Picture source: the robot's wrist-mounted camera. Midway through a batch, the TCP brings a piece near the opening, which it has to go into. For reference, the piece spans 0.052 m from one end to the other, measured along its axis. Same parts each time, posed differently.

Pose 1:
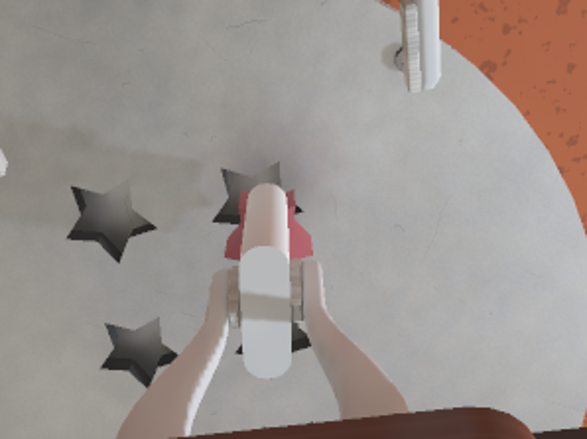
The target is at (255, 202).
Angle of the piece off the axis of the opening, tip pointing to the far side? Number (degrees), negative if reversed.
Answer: 4

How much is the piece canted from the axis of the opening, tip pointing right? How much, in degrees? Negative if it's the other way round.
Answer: 0
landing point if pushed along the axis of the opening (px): (269, 205)

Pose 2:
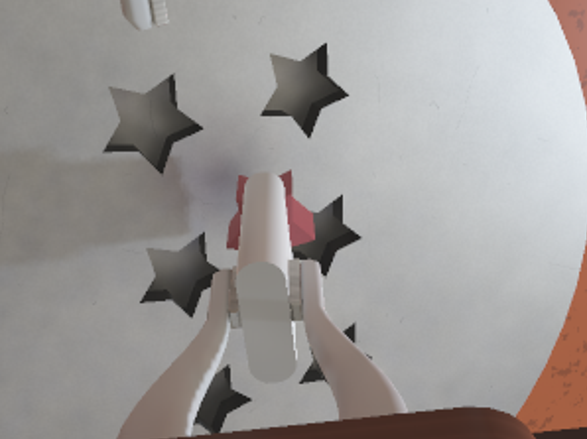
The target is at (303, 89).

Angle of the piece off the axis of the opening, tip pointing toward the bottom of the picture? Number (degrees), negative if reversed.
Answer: -4

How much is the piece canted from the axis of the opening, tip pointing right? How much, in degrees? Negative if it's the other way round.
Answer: 21
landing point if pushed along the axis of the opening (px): (256, 191)

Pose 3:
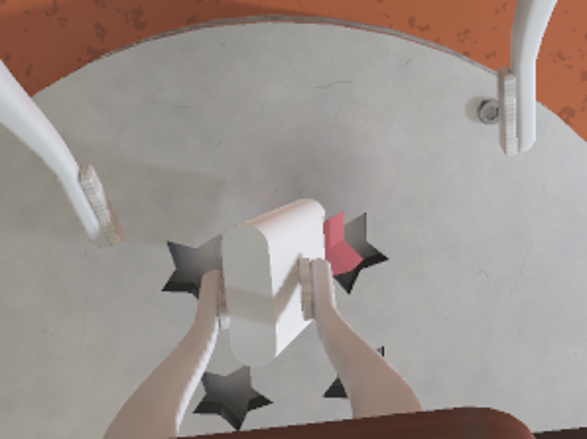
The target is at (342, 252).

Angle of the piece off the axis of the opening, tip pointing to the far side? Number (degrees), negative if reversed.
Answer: 13

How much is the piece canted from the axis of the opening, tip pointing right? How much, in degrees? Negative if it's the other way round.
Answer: 14
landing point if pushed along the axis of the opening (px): (321, 224)

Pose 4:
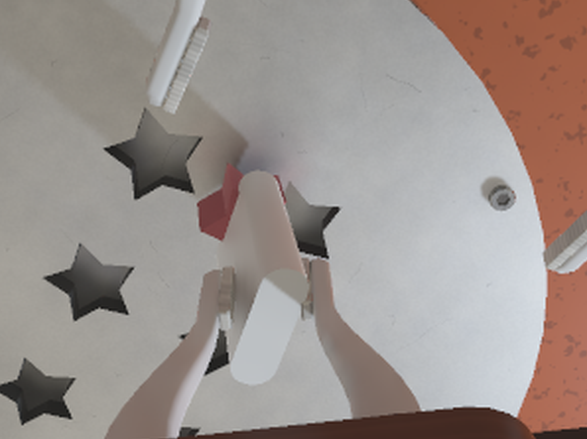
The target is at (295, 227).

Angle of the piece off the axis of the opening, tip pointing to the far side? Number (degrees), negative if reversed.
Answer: -2

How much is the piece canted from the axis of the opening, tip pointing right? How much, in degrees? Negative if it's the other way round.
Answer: -8
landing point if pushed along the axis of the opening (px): (242, 190)

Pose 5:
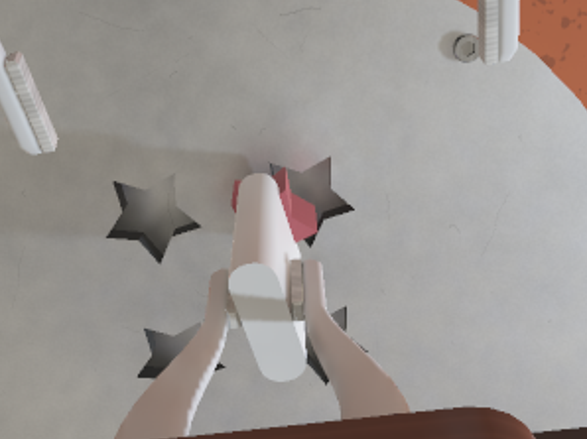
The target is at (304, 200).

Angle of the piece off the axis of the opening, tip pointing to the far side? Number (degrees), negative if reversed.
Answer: -7

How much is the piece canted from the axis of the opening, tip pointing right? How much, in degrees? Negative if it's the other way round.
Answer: -1
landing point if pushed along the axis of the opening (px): (271, 199)

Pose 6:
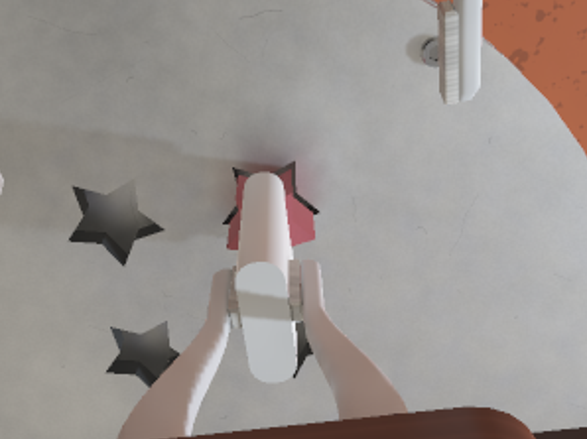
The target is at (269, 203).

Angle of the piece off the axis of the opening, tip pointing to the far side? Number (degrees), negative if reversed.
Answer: 0

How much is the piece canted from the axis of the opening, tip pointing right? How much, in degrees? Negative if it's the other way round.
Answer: 0
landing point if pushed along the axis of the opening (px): (269, 203)
